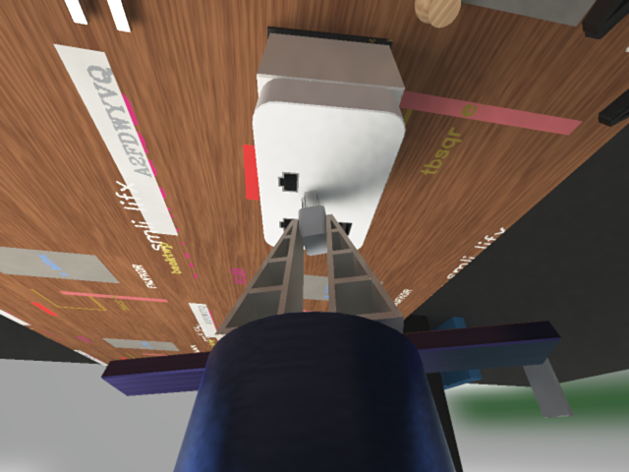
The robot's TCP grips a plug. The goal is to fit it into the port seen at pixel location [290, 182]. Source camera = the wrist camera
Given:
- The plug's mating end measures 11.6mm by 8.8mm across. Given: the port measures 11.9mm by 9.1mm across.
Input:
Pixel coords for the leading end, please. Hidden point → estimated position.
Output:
x=311, y=198
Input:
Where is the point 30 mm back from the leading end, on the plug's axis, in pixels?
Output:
x=315, y=240
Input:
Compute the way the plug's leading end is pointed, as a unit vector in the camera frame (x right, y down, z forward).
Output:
[-0.07, -0.77, 0.64]
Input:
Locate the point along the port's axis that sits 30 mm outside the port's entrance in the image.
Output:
x=285, y=226
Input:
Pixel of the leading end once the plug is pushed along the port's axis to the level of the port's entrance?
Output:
x=311, y=196
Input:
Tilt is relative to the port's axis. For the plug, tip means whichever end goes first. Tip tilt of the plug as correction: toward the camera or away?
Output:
As correction, the tip should be tilted 3° toward the camera.
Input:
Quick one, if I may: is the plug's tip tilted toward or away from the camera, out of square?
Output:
Away
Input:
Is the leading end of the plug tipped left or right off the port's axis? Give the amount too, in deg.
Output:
left, 5°
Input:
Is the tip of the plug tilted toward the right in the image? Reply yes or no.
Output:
no
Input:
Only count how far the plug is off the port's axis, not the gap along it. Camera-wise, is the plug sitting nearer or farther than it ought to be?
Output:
farther
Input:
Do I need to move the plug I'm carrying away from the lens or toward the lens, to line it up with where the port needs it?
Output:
I need to move it toward the lens.
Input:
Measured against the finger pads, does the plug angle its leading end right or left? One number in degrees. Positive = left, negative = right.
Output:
2
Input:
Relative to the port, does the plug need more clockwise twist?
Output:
Yes.
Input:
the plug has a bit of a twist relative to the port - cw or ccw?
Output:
ccw
